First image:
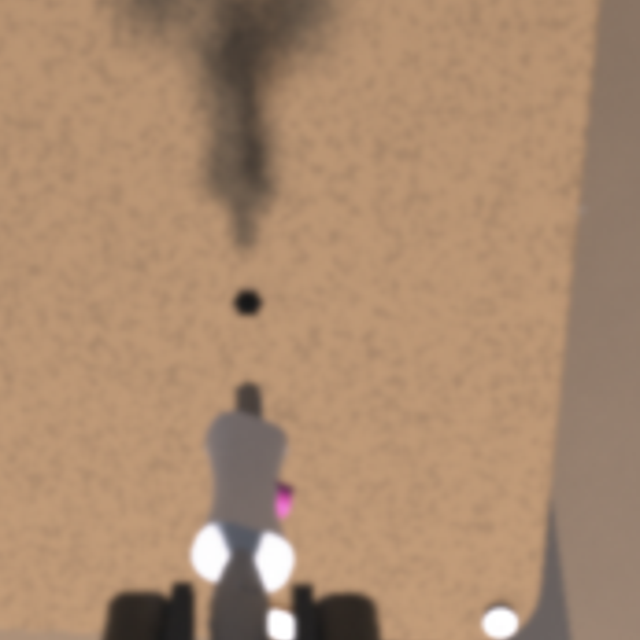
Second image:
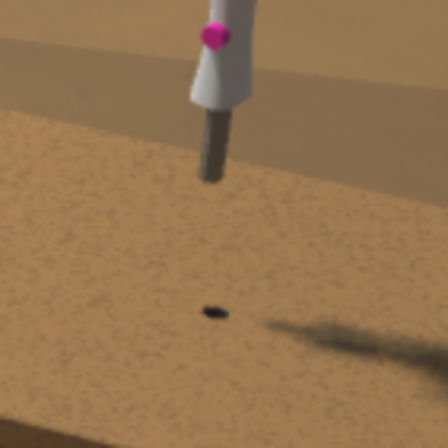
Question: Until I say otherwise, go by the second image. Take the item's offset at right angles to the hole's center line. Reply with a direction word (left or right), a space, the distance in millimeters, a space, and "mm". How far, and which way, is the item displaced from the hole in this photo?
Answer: left 3.9 mm
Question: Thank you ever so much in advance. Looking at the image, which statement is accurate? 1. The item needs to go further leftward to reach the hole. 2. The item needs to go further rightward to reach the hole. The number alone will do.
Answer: 2
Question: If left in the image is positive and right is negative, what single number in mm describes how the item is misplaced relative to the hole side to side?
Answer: +3.9 mm
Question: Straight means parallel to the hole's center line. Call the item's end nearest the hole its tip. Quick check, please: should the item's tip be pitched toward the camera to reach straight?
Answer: Yes
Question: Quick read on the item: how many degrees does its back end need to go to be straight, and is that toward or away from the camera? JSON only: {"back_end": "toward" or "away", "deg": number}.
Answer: {"back_end": "away", "deg": 3}
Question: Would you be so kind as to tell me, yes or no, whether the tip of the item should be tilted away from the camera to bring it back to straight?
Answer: No
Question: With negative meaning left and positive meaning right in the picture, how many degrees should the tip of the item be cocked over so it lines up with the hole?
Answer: -2°
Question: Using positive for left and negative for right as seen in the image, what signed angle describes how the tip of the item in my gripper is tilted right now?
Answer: -2°
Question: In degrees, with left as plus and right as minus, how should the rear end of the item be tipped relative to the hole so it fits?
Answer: -2°
